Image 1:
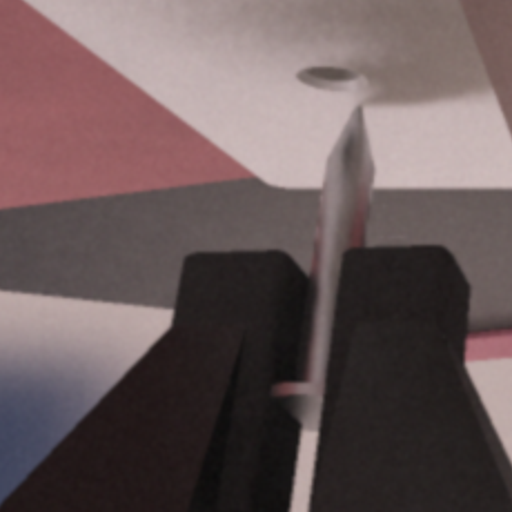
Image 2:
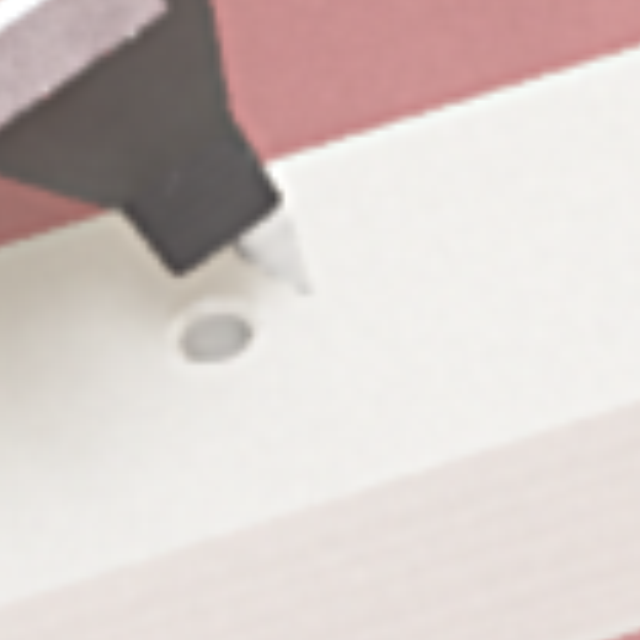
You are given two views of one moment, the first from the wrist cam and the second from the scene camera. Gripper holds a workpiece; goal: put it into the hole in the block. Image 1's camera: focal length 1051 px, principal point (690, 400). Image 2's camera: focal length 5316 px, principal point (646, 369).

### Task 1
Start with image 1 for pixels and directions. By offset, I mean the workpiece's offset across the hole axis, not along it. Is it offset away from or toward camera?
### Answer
Away
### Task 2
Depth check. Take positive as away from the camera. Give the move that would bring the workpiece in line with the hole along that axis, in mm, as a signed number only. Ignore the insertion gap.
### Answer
-6.1
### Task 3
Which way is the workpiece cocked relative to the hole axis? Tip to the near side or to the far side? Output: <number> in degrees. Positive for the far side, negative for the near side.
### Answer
17
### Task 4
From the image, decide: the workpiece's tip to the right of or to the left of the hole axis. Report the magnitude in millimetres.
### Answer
2.2 mm right
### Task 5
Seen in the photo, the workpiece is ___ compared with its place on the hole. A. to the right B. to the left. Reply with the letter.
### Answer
A
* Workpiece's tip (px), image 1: (358, 107)
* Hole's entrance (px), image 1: (332, 79)
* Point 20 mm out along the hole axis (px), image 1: (331, 305)
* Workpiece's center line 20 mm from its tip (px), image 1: (332, 298)
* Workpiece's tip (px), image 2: (308, 291)
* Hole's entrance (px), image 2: (213, 330)
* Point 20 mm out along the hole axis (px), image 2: (154, 99)
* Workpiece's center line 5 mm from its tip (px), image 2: (273, 246)
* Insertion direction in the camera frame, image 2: [0.12, 0.70, 0.70]
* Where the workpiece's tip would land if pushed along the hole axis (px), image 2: (308, 294)
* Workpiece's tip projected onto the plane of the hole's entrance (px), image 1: (358, 104)
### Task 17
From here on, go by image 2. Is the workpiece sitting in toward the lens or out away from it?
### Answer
out
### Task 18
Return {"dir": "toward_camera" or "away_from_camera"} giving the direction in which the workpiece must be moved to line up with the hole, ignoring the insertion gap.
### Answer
{"dir": "toward_camera"}
